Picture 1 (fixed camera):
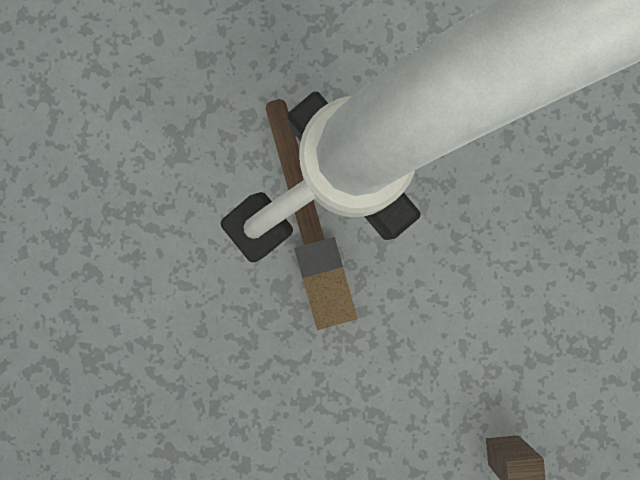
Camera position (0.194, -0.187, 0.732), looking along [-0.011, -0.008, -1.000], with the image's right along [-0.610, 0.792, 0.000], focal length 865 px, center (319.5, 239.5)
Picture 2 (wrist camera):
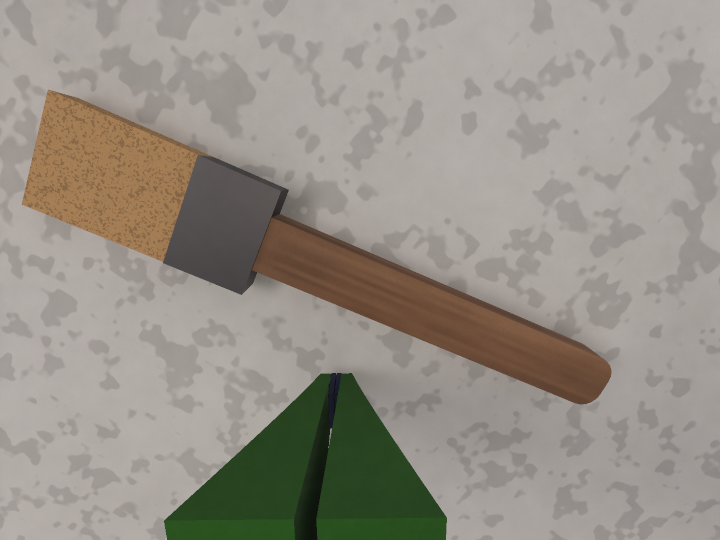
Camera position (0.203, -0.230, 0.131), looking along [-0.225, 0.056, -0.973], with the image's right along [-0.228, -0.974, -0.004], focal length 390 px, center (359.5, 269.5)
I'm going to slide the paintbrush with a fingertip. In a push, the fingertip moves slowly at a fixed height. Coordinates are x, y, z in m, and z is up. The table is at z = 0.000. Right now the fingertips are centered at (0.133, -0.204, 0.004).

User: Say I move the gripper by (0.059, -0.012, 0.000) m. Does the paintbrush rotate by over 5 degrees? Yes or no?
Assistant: Yes

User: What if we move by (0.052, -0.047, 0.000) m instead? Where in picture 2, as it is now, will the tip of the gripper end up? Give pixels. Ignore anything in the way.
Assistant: (440, 218)

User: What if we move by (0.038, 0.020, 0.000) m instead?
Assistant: (254, 302)
